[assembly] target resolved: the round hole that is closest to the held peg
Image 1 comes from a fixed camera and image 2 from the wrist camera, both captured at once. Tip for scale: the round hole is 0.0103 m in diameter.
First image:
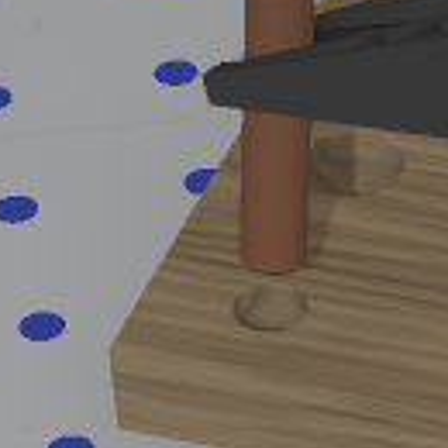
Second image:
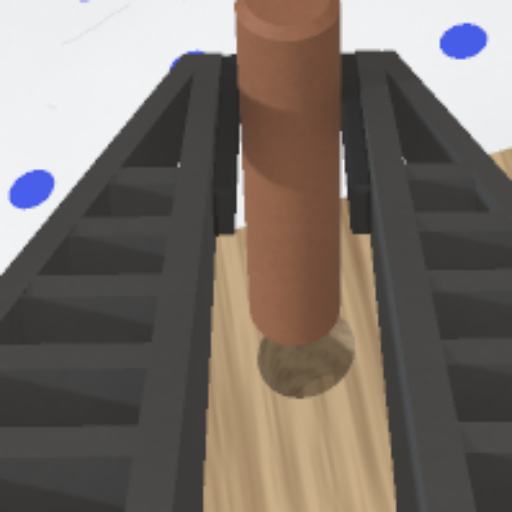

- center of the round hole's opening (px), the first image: (270, 308)
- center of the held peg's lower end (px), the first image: (272, 263)
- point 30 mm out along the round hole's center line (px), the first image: (254, 126)
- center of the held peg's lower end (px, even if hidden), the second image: (294, 311)
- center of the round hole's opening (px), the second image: (306, 351)
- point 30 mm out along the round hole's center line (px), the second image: (226, 155)
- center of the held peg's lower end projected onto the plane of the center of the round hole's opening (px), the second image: (312, 355)
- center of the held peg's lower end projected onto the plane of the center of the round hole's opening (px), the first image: (276, 306)

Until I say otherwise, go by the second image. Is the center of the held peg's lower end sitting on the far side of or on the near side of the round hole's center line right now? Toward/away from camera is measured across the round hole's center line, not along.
near side

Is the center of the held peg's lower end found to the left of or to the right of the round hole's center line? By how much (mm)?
right, 0.4 mm

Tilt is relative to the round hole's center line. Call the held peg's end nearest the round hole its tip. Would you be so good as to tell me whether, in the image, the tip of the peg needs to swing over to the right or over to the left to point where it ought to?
It needs to swing 12.9° over to the right.

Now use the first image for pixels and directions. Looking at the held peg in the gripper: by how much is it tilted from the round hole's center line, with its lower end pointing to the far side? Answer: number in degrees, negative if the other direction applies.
-11.9

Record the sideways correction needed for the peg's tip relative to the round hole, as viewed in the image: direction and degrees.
Right, 6.0°

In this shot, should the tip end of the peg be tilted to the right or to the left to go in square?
It should be tilted to the right.
